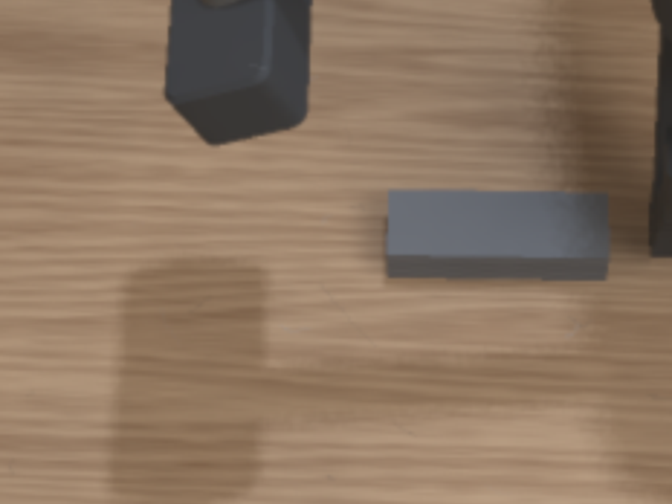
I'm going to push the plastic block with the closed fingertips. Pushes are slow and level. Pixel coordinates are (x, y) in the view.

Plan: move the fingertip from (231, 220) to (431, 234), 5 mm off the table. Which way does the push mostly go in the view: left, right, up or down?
right

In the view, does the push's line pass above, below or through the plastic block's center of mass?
Through it

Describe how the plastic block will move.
It slides along with almost no turn.
